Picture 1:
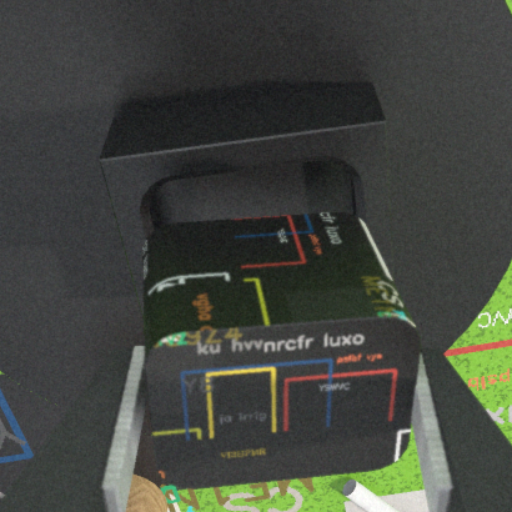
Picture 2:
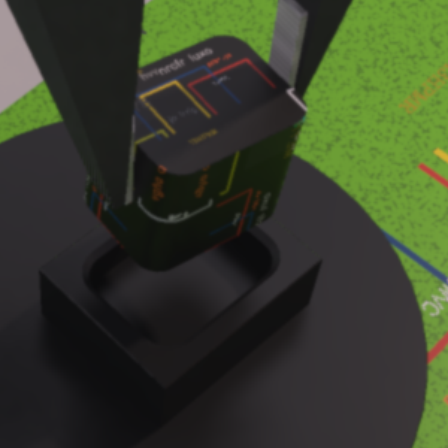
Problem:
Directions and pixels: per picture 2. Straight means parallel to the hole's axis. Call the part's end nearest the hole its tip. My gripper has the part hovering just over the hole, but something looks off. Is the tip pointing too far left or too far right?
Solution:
Too far left.
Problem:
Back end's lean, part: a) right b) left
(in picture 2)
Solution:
a
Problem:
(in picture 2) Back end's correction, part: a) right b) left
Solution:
b
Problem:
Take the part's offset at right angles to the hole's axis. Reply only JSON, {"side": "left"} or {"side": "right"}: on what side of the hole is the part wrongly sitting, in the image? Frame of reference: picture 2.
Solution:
{"side": "left"}
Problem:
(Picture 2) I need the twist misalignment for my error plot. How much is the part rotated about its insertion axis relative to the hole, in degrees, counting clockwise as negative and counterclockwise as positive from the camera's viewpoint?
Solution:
-7°
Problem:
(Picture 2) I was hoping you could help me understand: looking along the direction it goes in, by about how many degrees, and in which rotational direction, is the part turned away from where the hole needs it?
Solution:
7° clockwise
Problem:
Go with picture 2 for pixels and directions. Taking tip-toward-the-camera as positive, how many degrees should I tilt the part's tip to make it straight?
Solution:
-5 degrees
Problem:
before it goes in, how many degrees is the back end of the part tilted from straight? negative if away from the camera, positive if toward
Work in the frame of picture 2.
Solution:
-5°
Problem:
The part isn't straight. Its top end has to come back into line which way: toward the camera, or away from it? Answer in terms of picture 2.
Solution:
toward
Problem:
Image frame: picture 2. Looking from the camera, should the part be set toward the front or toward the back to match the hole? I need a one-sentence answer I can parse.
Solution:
It should be set toward the front.
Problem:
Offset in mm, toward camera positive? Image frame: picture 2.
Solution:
-2.5 mm
